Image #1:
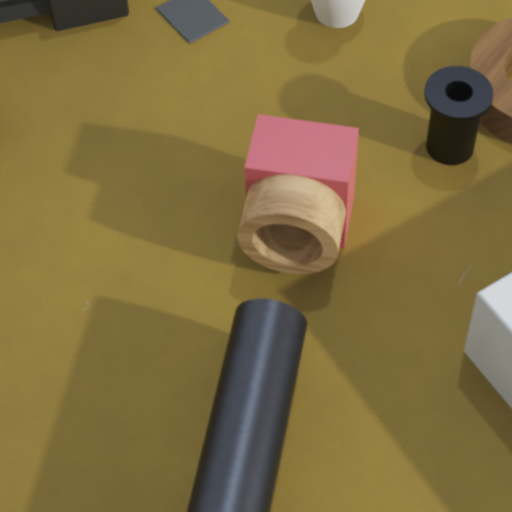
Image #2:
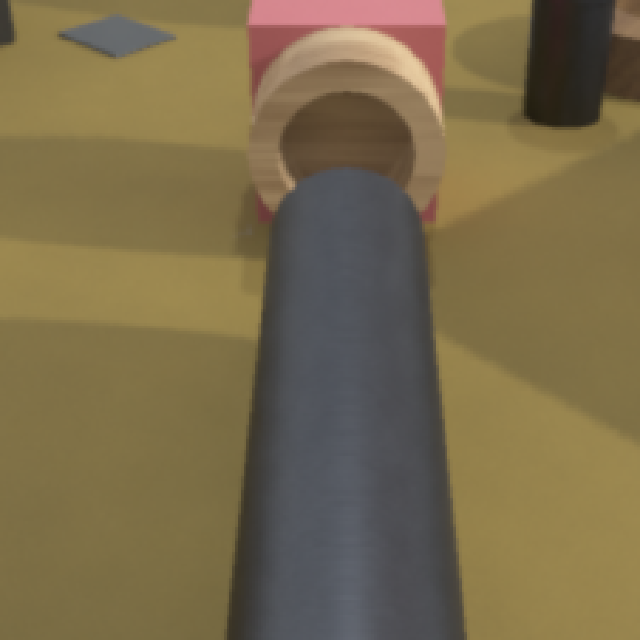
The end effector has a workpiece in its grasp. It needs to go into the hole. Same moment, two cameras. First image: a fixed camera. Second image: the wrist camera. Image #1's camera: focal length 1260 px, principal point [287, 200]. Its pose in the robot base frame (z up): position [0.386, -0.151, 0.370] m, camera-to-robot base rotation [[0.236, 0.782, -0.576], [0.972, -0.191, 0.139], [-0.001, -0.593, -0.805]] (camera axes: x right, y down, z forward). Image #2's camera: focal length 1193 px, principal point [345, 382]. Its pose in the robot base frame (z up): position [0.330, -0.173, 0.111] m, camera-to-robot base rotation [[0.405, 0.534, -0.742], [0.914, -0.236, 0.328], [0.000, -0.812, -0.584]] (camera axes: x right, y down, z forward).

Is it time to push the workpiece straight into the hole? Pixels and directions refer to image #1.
Yes. It's lined up and straight, so slide it straight in.
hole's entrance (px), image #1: [287, 244]
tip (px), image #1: [271, 318]
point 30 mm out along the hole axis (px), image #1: [270, 320]
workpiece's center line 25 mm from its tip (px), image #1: [256, 387]
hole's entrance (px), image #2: [346, 156]
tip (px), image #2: [346, 238]
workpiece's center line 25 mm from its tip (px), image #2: [346, 327]
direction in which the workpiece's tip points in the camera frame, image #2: [0.00, -0.58, 0.81]
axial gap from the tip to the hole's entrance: 29.3 mm
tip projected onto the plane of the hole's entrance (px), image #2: [346, 156]
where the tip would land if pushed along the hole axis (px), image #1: [287, 244]
